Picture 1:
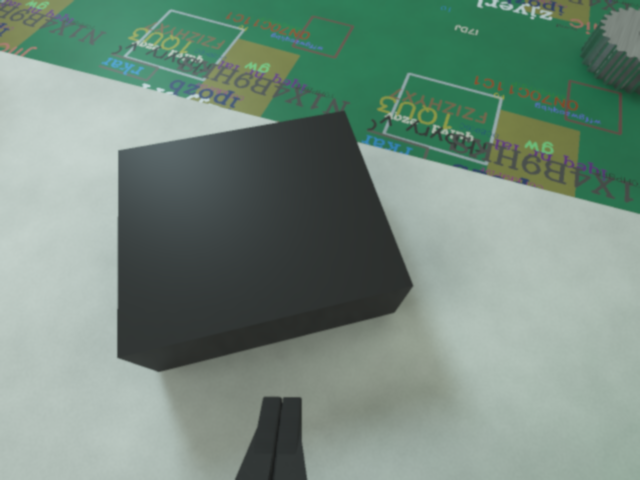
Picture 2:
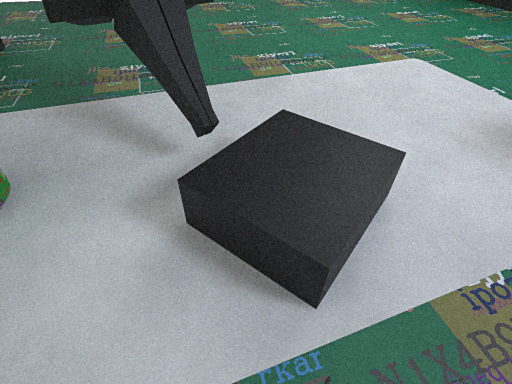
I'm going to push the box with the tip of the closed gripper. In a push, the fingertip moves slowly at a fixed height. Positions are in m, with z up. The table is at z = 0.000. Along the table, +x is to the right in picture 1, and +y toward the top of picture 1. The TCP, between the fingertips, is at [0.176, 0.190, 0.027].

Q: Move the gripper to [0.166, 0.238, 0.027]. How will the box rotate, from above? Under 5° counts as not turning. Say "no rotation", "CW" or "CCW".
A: no rotation
